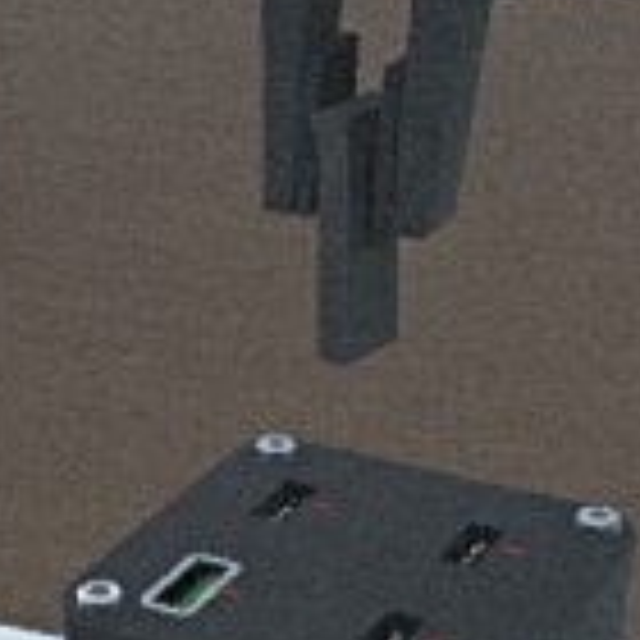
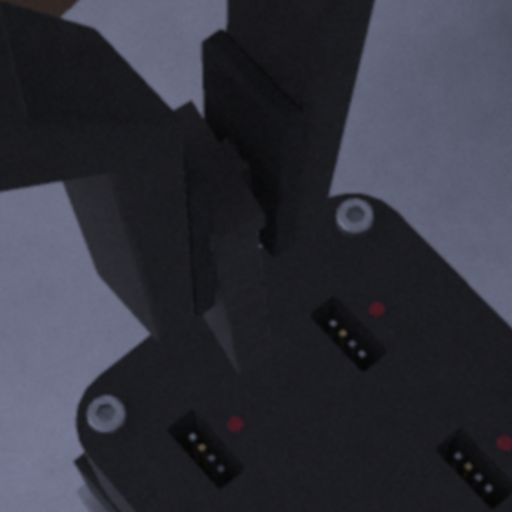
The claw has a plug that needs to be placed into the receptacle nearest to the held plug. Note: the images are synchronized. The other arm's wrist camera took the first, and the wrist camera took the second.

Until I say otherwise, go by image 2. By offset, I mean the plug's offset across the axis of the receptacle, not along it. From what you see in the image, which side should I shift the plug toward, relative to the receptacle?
The left

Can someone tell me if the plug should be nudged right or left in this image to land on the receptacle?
It should be nudged left.

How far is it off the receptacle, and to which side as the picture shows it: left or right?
4.7 mm to the right

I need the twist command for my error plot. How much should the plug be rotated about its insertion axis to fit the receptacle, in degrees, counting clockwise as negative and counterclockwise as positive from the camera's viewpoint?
11°

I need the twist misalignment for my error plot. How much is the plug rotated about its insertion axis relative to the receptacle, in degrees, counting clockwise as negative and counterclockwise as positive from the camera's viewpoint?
-11°

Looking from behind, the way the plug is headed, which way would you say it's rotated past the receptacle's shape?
Clockwise.

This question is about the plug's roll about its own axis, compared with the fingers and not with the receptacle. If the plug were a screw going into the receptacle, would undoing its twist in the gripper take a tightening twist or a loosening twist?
It would take a loosening twist of 11 degrees.

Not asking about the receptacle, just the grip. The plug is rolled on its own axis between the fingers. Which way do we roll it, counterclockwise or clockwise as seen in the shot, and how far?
Counterclockwise, 11°

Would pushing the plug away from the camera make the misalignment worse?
Yes

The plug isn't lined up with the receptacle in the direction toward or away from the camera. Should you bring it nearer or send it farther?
Nearer

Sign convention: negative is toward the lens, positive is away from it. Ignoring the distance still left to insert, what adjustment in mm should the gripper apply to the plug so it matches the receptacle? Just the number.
-6.7

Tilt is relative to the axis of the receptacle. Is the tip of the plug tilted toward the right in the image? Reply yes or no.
yes
